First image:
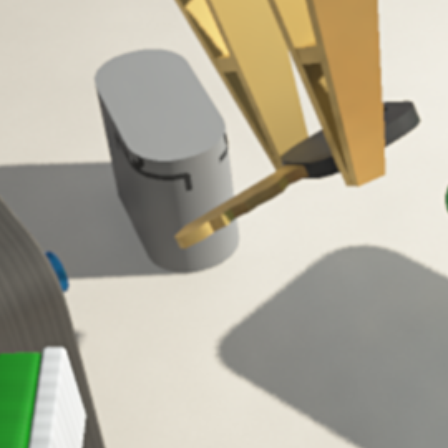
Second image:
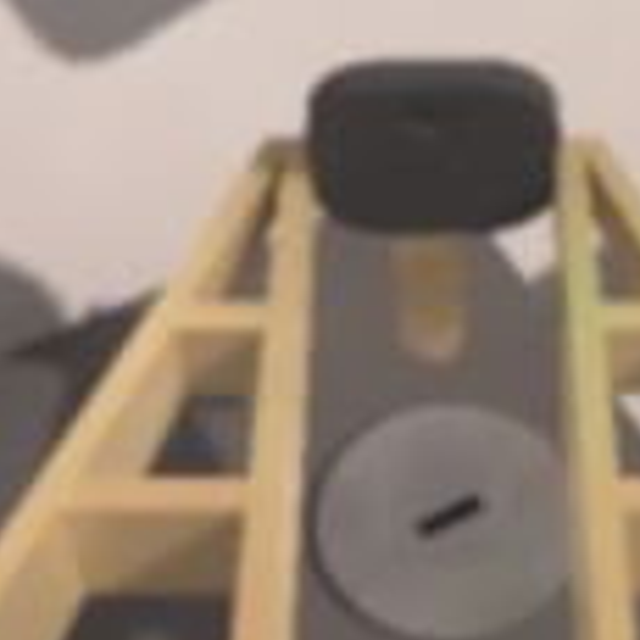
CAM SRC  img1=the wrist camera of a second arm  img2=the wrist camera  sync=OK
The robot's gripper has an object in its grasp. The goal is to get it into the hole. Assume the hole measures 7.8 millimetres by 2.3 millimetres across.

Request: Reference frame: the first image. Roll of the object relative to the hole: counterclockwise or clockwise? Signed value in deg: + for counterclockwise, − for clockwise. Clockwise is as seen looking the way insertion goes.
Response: -29

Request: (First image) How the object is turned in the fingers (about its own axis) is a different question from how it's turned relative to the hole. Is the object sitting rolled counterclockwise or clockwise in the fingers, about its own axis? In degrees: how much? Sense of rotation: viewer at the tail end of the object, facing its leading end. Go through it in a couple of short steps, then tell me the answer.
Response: Across its leading end, its midline runs from (177,237) to (182,248)
Square in the fingers, that would run from (177,237) to (182,248)
So it's rolled about 0°
Final answer: 0°

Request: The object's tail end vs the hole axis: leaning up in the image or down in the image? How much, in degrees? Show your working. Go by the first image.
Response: Leading end at (180,242)
30 mm back along its center line: (333,149)
If it were straight, that would be at (341,171)
The difference has a component of 23.0 px up in the image
At about 6.32 px/mm, that's 23.0 / 6.32 = 3.6 mm
Its tail end leans asin(3.6 / 30) = 7° that way, so its leading end points down in the image
Final answer: up, 7°

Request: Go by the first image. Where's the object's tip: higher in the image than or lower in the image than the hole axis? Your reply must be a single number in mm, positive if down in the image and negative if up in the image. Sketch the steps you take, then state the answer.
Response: Leading end at (180,242), hole at (24,281)
Gap along the axis ≈ 24.7 mm
Pushed straight in, it lands at (34,307)
Its miss has a component of 28.3 px down in the image
Scale that way ≈ 6.93 px/mm
Offset = 28.3 / 6.93 = 4.1 mm
Final answer: 4.1

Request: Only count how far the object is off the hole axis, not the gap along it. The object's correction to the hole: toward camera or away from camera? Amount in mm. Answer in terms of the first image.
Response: Toward camera, 1.2 mm.

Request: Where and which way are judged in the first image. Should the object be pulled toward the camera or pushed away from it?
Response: pulled
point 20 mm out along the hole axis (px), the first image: (144,228)
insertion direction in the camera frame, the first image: [-0.84, 0.44, -0.33]
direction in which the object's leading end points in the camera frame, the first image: [-0.79, 0.54, -0.27]
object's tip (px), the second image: (439,349)
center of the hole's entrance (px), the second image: (449,516)
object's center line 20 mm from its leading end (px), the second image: (436,239)
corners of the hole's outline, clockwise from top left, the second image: (413,524), (475,492), (485,508), (423,539)
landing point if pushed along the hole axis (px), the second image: (445,482)

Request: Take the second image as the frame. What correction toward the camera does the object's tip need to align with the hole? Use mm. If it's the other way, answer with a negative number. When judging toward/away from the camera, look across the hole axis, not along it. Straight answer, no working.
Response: 4.3

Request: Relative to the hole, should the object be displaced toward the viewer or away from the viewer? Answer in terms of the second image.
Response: Toward the viewer
